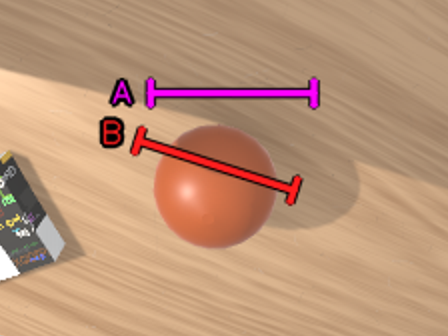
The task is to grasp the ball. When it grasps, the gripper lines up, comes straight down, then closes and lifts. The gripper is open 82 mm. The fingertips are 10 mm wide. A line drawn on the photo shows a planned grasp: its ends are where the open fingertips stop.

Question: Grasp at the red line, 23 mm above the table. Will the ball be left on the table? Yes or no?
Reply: No
